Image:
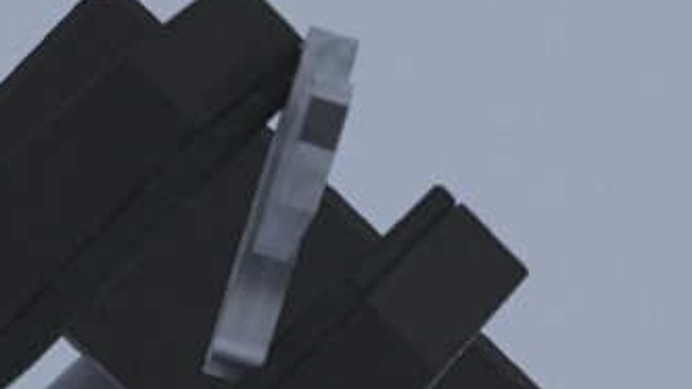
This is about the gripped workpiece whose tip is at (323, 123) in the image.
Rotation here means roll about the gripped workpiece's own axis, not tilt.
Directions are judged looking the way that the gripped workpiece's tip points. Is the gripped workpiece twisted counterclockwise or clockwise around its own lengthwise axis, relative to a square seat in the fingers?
clockwise
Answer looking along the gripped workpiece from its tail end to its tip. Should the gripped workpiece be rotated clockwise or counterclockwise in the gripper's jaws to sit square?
counterclockwise
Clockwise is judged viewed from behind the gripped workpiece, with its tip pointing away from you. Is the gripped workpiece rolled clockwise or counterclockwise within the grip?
clockwise
